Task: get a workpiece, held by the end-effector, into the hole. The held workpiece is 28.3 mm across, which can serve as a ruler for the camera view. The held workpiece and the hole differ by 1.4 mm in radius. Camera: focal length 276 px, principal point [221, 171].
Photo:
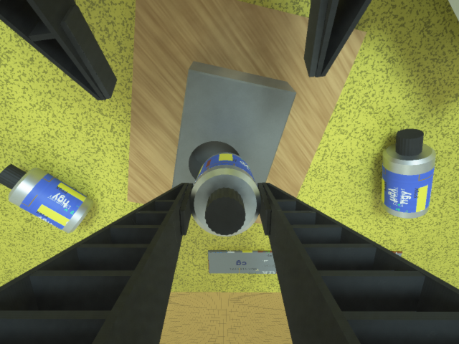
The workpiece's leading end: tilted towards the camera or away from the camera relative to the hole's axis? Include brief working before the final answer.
If it were straight, the workpiece would be seen about 32° from end-on
It's seen about 13° from end-on
Its rear end leans 32 - 13 = 19° towards the camera, so its leading end points away from the camera
Answer: Away
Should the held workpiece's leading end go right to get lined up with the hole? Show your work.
Leading end at [225, 177], hole at [215, 165]
Gap along the axis ≈ 11.1 mm
Pushed straight in, it lands at [225, 167]
Its miss has a component of 10.2 px right
Scale that way ≈ 1.71 px/mm
Offset = 10.2 / 1.71 = 6.0 mm
Answer: No
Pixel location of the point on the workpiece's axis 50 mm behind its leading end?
[225, 207]
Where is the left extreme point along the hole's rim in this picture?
[188, 164]
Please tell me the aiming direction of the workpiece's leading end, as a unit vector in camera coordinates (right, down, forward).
[0.01, -0.21, 0.98]
